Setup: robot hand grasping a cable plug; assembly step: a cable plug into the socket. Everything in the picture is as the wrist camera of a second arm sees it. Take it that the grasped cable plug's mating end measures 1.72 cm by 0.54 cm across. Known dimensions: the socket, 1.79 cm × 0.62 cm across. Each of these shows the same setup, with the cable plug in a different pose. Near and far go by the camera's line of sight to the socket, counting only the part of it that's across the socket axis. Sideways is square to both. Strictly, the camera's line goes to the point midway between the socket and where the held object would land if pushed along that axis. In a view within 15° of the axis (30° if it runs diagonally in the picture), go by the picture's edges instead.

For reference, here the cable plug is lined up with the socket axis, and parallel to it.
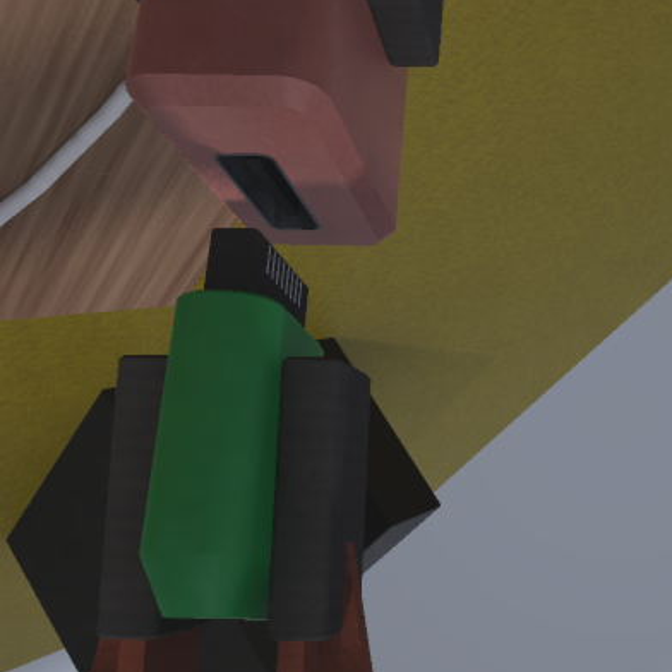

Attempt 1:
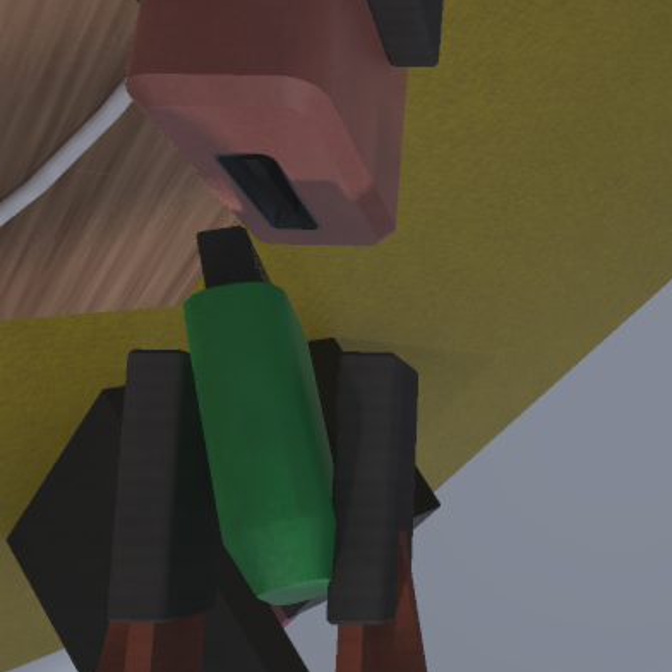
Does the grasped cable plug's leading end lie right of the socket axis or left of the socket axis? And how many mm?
Left, 2.9 mm
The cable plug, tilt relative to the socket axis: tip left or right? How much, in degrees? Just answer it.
Left, 15°
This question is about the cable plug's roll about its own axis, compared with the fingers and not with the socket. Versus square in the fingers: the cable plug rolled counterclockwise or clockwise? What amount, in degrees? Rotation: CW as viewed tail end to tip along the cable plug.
Clockwise, 9°
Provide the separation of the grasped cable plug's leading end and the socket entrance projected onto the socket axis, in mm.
7.5 mm

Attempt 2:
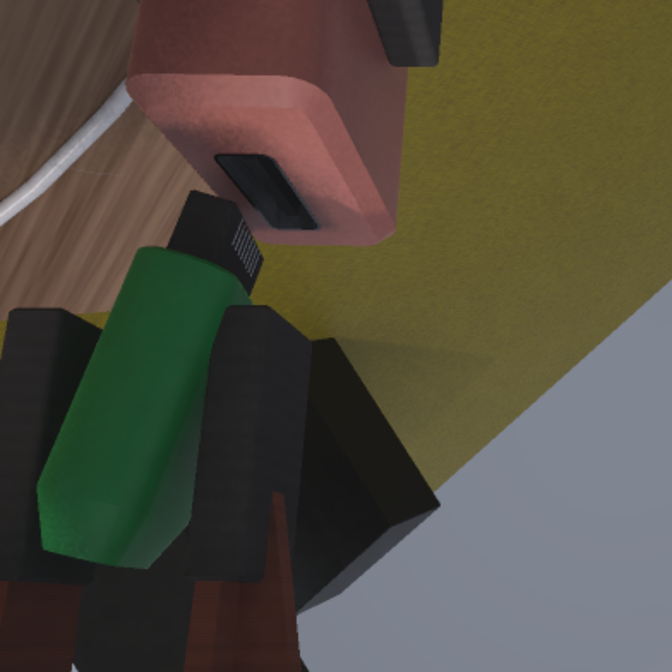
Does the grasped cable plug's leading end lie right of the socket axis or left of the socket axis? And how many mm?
Left, 4.2 mm
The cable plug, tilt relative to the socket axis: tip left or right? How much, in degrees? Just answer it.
Right, 12°
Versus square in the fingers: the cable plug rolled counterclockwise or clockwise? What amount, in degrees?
Clockwise, 14°
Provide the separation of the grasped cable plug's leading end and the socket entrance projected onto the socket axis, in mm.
3.5 mm

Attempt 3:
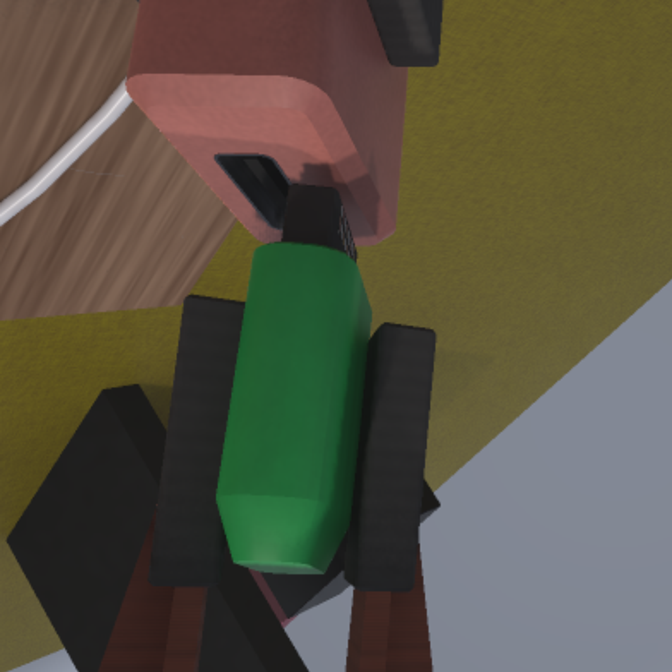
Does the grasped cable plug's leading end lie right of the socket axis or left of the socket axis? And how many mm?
Right, 6.5 mm
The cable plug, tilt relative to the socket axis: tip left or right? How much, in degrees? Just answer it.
Right, 1°
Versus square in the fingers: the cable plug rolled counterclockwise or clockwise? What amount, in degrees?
Counterclockwise, 15°
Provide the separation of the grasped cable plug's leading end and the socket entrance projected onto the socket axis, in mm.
3.3 mm

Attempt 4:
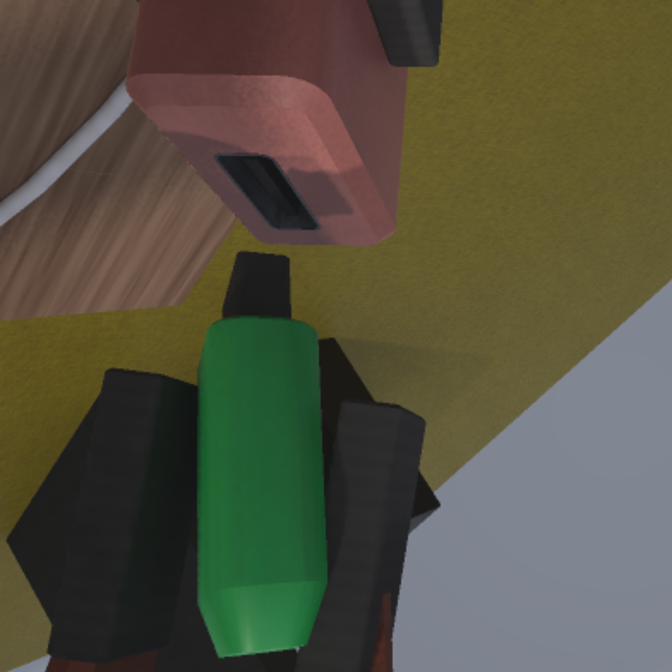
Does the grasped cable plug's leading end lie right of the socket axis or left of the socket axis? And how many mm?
Left, 0.8 mm
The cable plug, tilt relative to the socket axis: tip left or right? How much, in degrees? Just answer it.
Left, 7°
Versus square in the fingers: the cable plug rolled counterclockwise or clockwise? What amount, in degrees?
Clockwise, 28°
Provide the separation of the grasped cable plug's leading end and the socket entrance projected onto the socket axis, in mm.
12.4 mm

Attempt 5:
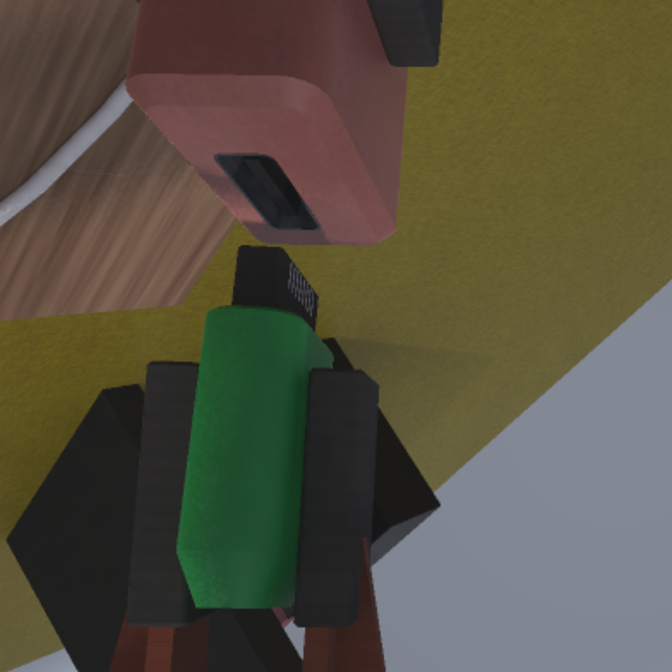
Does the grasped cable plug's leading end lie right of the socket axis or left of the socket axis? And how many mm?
Right, 2.1 mm
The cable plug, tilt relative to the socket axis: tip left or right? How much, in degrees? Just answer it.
0°
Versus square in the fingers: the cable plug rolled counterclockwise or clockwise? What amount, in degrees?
Counterclockwise, 3°
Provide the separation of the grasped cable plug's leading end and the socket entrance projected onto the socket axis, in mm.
7.3 mm

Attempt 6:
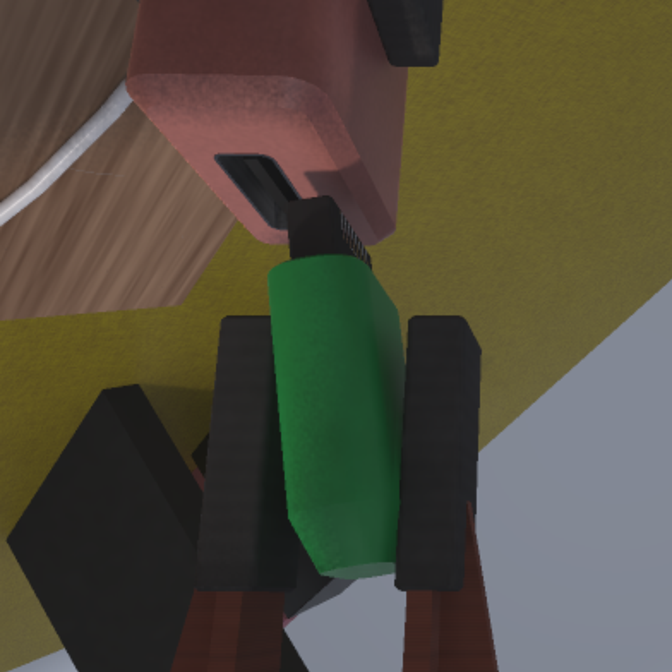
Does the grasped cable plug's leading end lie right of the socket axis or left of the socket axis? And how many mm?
Right, 7.2 mm
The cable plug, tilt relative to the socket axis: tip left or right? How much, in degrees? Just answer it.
Left, 10°
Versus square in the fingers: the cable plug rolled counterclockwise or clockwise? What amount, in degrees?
0°
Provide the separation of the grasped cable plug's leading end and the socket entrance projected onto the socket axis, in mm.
4.1 mm
